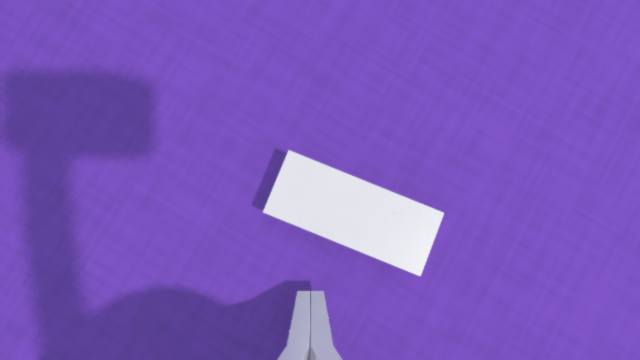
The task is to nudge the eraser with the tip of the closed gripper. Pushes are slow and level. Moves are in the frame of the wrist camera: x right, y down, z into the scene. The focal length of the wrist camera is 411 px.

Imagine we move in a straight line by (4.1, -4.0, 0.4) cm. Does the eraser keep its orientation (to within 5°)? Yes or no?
No

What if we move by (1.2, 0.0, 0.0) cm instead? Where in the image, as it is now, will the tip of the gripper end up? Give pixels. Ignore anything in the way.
(345, 317)

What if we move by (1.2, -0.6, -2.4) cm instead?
(351, 325)
